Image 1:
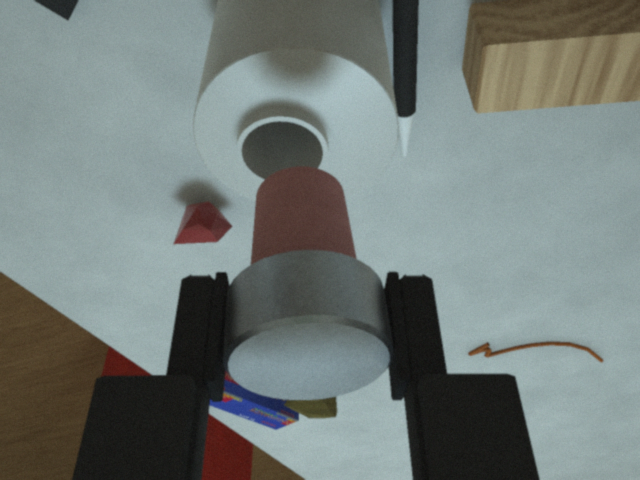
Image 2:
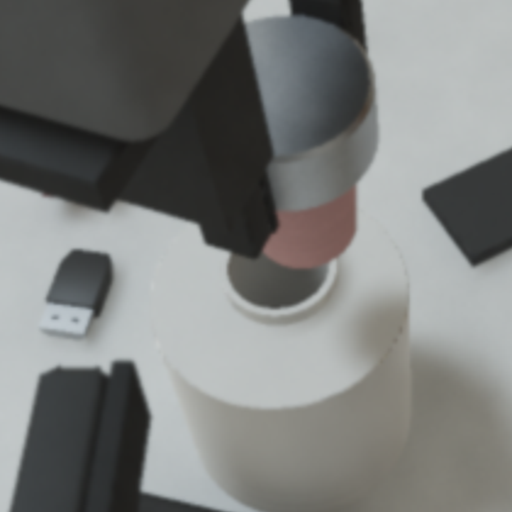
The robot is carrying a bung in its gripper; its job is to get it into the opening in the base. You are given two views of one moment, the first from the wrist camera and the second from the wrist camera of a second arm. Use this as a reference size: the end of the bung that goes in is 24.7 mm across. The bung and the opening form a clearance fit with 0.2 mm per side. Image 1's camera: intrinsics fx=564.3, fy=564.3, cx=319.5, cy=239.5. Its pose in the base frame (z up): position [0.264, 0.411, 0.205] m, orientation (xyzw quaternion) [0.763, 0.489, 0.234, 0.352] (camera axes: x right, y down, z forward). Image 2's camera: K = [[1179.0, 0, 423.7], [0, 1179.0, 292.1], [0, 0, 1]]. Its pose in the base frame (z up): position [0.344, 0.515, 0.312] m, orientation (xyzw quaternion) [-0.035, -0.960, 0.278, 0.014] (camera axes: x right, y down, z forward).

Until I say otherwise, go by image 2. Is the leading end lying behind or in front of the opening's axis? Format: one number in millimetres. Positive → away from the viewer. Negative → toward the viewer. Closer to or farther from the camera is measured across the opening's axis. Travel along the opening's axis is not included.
-11.7
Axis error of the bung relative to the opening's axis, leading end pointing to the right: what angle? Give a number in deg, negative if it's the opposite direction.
+1.4
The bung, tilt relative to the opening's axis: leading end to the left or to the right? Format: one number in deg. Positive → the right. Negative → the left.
+1.4
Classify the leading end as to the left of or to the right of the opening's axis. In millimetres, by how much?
7.6 mm right
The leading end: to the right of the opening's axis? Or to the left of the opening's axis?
Right
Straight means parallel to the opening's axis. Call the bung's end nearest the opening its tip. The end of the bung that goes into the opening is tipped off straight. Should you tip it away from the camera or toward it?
toward
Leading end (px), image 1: (300, 199)
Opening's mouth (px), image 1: (282, 153)
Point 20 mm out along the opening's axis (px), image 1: (280, 200)
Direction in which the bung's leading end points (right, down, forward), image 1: [-0.06, -0.76, 0.64]
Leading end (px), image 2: (305, 223)
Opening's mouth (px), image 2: (278, 265)
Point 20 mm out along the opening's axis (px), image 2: (269, 217)
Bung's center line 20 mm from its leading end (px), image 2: (296, 169)
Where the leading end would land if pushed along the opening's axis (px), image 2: (315, 300)
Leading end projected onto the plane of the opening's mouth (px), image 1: (301, 121)
